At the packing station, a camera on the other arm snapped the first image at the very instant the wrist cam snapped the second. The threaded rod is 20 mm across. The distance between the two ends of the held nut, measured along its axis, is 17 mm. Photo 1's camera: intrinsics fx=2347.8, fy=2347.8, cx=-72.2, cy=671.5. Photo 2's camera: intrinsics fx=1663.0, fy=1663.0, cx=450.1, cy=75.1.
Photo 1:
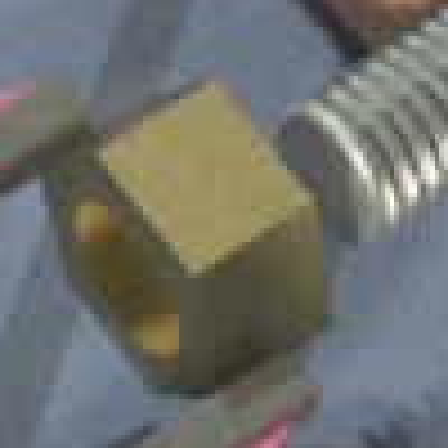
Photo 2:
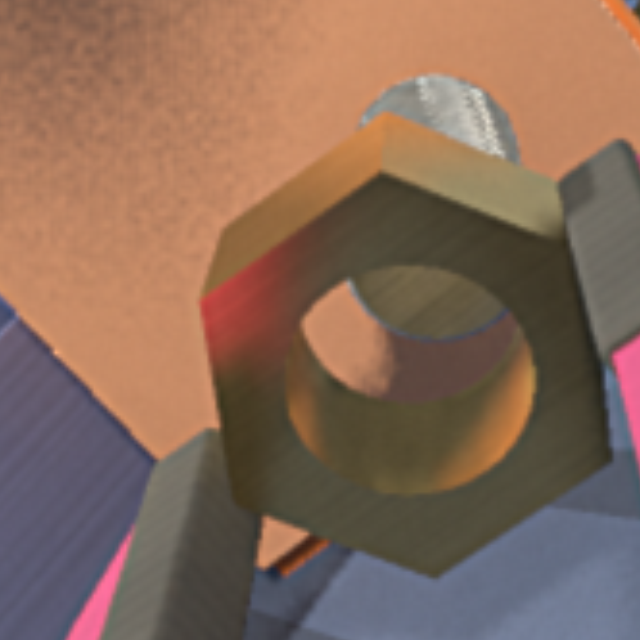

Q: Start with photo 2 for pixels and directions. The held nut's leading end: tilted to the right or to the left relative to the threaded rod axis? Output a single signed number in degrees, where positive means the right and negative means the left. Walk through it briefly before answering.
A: Leading end at (410, 301)
10 mm back along its center line: (409, 346)
If it were straight, that would be at (409, 345)
The difference has a component of 0.1 px to the left
At about 11.61 px/mm, that's 0.1 / 11.61 = 0.0 mm
Its rear end leans asin(0.0 / 10) = 0° that way
Answer: 0
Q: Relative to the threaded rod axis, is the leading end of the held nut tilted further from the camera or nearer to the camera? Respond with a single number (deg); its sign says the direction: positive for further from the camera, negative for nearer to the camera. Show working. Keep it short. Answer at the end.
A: If it were straight, the held nut would be seen about 22° from end-on
It's seen about 23° from end-on
Its rear end leans 23 - 22 = 1° further from the camera, so its leading end points nearer to the camera
Answer: -1
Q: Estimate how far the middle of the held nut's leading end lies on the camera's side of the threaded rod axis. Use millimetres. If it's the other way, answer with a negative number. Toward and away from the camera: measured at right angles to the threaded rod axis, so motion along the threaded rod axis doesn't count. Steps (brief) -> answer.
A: Photo 2: leading end at (410, 301), threaded rod at (437, 253)
Photo 1: leading end at (241, 208), threaded rod at (324, 180)
Let g be the gap along the axis, d the offset away from photo 2's camera, and s the offset to the right in photo 2
s ≈ -2.6 mm
In photo 2 it looks 4.3 mm out along the axis: 0.35 g + 0.94 d + 0.02 s = 4.3
In photo 1 it looks 9.9 mm out along the axis: 0.89 g + 0.43 d + 0.14 s = 9.9
Solving: g = 11.3 mm, d = 0.4 mm
Answer: -0.4
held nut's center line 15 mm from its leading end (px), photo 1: (140, 271)
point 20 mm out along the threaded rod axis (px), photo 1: (193, 264)
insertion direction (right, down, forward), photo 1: [0.81, -0.54, 0.22]
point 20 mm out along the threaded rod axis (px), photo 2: (439, 334)
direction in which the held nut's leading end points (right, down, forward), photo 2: [-0.02, -0.26, 0.96]
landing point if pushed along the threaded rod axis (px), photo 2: (410, 257)
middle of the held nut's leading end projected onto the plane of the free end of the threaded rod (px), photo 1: (314, 161)
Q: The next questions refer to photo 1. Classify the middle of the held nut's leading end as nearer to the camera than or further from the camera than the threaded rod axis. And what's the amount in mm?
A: nearer, 0.4 mm
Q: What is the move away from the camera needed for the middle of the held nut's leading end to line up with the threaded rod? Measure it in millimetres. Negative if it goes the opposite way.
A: 0.4
